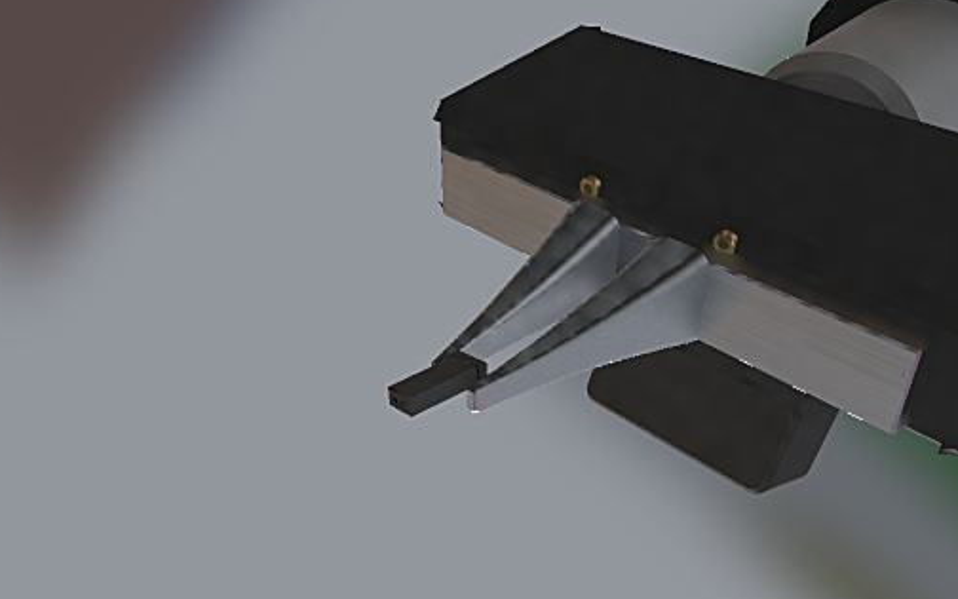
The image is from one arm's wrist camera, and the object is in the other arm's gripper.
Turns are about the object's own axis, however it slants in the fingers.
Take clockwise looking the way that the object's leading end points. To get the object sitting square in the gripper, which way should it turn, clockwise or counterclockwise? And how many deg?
10 degrees counterclockwise
